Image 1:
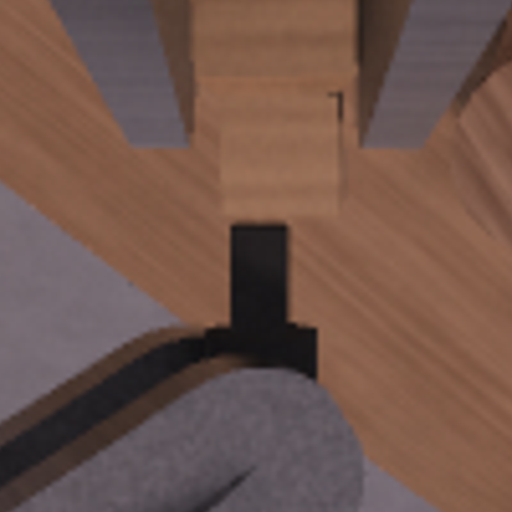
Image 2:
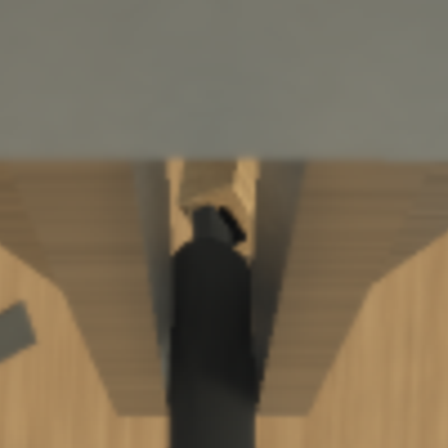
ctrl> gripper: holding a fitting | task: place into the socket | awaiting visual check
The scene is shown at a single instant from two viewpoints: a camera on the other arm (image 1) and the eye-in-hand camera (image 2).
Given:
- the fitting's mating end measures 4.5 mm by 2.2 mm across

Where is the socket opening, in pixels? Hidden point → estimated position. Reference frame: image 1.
(285, 209)
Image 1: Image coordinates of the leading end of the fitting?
(259, 225)
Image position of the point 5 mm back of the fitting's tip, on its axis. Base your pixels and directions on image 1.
(260, 287)
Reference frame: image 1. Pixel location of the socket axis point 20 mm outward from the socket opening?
(293, 446)
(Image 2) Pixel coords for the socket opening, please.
(226, 227)
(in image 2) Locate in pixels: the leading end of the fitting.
(211, 221)
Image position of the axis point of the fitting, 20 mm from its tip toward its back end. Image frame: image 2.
(212, 355)
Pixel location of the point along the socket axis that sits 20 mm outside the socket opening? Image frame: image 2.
(210, 367)
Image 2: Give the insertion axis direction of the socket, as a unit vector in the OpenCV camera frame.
[0.07, -0.73, 0.68]
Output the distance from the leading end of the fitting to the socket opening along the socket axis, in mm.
1.4 mm
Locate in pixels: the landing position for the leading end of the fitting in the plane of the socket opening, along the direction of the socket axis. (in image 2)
(212, 212)
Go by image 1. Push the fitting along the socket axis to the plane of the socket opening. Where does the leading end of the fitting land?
(258, 208)
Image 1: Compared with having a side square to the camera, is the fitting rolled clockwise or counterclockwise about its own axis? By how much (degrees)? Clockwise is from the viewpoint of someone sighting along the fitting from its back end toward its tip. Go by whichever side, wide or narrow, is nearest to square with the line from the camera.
Can't tell exactly from this view: somewhere between 1° counterclockwise and 42° counterclockwise. I'd look again from closer, or from another side.
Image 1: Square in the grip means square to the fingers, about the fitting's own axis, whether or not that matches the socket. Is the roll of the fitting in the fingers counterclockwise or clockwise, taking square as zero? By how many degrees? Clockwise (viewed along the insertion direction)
Counterclockwise, 30°
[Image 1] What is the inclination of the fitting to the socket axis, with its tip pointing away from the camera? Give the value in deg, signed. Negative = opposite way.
6
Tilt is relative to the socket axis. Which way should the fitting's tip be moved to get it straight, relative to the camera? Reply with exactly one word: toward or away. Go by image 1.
toward
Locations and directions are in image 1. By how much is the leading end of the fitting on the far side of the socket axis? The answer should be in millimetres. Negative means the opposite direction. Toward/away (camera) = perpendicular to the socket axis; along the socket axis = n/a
0.6
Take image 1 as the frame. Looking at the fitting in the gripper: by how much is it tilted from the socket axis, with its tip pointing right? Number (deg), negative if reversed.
1
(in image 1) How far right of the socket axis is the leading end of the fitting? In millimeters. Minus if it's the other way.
-2.1
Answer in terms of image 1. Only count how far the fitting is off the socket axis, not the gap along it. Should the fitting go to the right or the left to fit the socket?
It should go to the right.
